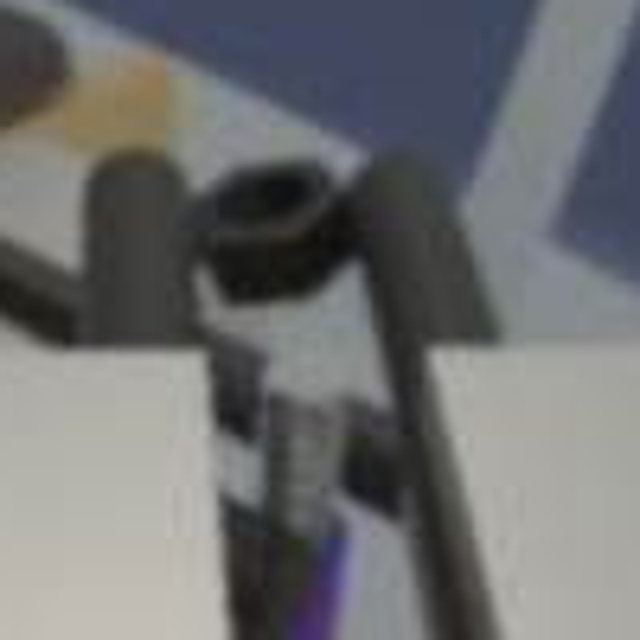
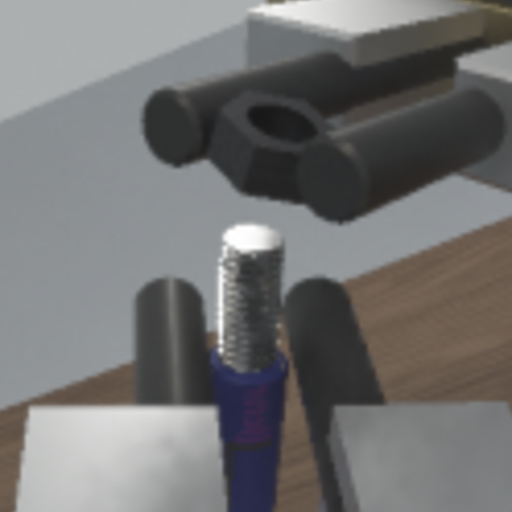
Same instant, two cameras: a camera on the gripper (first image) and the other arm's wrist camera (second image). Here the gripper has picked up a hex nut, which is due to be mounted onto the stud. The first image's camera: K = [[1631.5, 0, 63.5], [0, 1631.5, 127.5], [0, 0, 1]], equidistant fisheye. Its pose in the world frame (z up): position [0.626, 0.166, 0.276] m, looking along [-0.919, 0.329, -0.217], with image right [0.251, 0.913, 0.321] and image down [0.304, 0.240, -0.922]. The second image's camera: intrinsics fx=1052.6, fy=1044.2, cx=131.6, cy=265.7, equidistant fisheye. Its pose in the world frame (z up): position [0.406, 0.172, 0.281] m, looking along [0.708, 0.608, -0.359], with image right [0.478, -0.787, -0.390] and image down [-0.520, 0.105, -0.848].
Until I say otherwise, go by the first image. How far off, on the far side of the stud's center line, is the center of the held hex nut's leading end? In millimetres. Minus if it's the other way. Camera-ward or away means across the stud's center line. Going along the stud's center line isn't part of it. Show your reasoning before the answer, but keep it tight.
The first image: leading end at [281, 264], stud at [307, 374]
The second image: leading end at [266, 171], stud at [254, 238]
Let g be the gap along the axis, d the offset away from the first image's camera, and s the offset to the right in the first image
s ≈ -3.0 mm
In the first image it looks 9.3 mm out along the axis: 0.82 g + 0.58 d + 0.01 s = 9.3
In the second image it looks 8.0 mm out along the axis: 0.91 g - 0.3 d + 0.3 s = 8.0
Solving: g = 10.3 mm, d = 1.5 mm
Answer: 1.5
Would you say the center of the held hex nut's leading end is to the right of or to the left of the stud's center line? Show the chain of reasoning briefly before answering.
Leading end at [281, 264], stud at [307, 374]
Gap along the axis ≈ 10.4 mm
Pushed straight on, it lands at [274, 362]
Its miss has a component of 33.8 px left
Scale that way ≈ 11.13 px/mm
Offset = 33.8 / 11.13 = 3.0 mm
Answer: Left
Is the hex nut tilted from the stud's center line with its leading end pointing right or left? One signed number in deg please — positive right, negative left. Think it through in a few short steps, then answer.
Leading end at [281, 264]
10 mm back along its center line: [256, 166]
If it were straight, that would be at [288, 163]
The difference has a component of 32.2 px left
At about 11.9 px/mm, that's 32.2 / 11.9 = 2.7 mm
Its back end leans asin(2.7 / 10) = 16° that way, so its leading end points right
Answer: 16
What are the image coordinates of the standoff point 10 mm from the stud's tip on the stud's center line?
[315, 280]
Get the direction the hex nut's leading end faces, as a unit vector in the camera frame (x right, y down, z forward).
[0.28, 0.86, 0.43]
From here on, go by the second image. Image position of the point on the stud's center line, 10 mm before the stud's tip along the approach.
[258, 163]
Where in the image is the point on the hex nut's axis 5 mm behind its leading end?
[277, 135]
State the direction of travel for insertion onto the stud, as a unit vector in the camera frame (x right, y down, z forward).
[0.00, 0.89, 0.45]
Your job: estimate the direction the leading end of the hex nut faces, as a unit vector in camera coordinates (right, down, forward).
[-0.19, 0.77, 0.61]
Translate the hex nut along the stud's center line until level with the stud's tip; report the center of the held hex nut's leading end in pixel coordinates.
[262, 249]
